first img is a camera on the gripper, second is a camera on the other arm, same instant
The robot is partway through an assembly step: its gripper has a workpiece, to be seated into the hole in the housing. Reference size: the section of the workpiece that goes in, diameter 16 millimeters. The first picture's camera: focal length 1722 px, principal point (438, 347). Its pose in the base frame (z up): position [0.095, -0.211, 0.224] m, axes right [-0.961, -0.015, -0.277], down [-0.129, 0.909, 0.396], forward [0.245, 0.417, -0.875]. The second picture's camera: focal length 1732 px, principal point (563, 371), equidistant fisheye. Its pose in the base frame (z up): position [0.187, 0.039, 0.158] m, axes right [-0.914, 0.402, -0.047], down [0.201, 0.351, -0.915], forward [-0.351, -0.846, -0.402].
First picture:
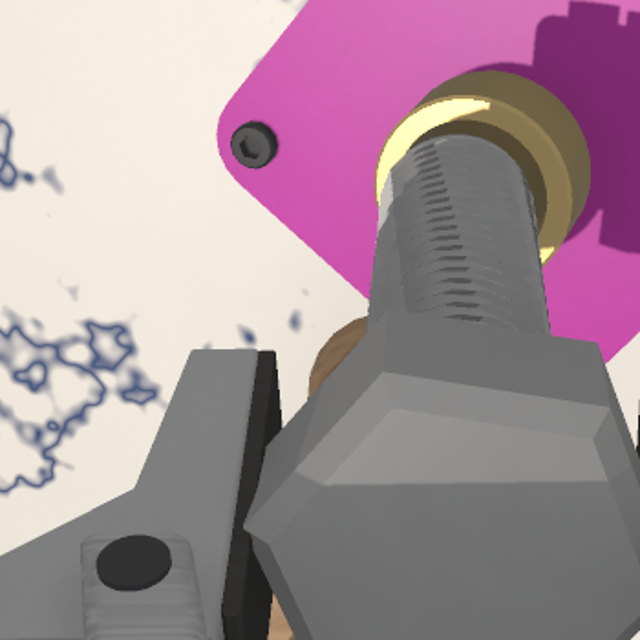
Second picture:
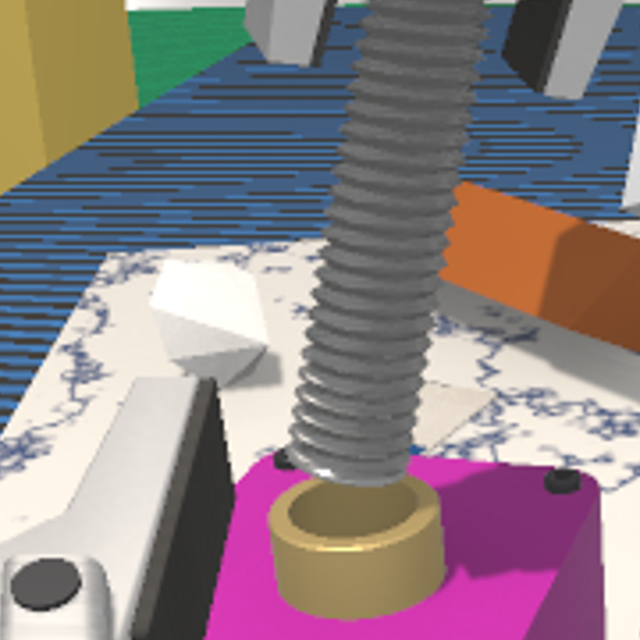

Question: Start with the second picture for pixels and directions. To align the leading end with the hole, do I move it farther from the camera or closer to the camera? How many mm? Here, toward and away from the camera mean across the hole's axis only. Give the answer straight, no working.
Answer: 1 mm closer

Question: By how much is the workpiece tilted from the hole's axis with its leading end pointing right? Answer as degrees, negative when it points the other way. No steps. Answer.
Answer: -15

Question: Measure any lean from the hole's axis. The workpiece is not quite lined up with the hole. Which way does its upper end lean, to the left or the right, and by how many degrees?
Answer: To the right, 15°

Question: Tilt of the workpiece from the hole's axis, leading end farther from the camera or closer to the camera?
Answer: Closer

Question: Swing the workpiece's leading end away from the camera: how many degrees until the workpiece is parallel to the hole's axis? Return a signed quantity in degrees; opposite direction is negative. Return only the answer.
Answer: 5
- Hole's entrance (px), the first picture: (470, 195)
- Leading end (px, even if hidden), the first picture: (456, 204)
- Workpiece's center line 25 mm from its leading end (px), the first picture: (458, 294)
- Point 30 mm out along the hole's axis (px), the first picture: (384, 300)
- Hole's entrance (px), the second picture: (353, 506)
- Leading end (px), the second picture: (346, 464)
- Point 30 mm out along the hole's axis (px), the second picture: (329, 284)
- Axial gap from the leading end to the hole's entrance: 6 mm
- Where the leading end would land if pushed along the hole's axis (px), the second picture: (350, 503)
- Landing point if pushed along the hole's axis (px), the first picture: (470, 187)
